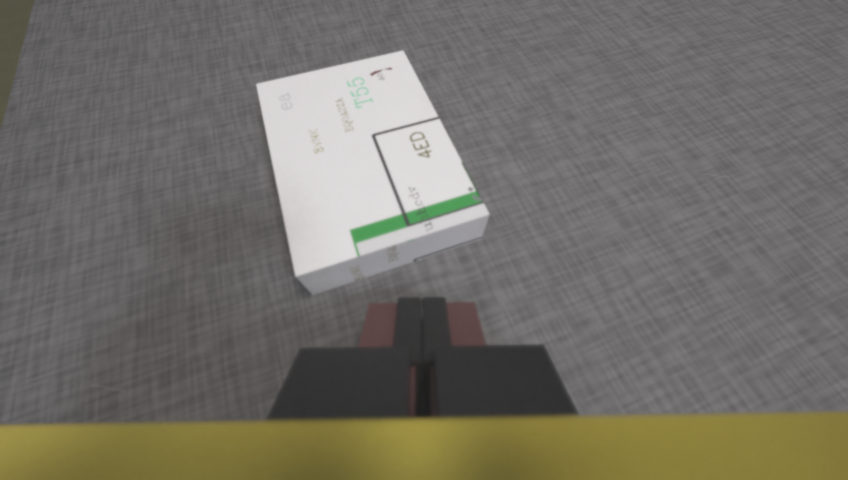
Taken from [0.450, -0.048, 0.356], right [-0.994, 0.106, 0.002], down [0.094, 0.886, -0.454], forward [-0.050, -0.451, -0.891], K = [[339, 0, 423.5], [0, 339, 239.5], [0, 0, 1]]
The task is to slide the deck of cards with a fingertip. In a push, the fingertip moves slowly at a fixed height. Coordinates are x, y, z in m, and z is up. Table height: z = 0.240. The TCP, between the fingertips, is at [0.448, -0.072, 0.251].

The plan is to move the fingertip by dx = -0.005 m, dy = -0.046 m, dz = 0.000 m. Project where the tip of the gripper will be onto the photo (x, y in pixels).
[422, 197]

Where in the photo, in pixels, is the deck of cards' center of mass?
[363, 158]

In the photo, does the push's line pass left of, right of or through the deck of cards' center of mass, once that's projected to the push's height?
Right of it

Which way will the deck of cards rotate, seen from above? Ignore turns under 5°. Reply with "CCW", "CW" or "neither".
CCW
